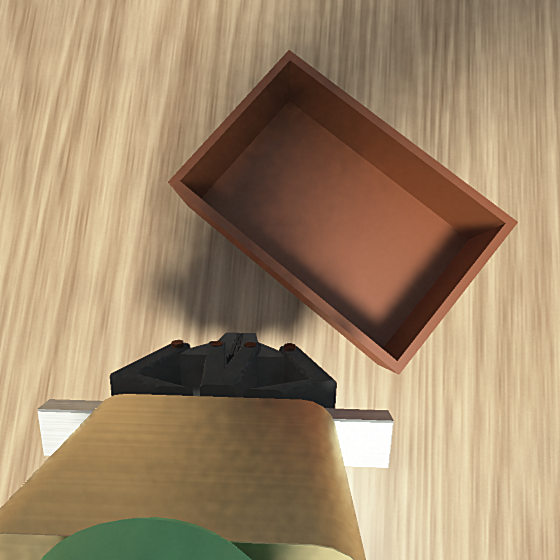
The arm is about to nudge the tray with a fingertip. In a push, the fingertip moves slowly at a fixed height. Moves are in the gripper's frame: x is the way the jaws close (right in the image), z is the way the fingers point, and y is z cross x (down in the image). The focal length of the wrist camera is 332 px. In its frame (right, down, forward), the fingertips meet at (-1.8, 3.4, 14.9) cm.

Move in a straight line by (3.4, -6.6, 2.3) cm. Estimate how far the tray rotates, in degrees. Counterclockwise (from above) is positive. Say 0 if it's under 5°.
-8

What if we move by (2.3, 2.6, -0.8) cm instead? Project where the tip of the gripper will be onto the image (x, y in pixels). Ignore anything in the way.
(290, 418)
